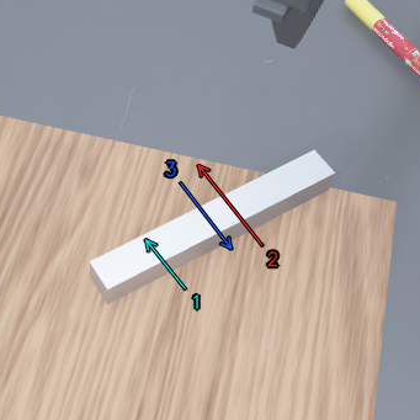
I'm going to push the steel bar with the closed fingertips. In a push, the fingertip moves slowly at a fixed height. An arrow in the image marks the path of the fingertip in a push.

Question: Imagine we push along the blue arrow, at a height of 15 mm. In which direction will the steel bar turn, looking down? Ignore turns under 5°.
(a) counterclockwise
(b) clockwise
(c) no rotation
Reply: a
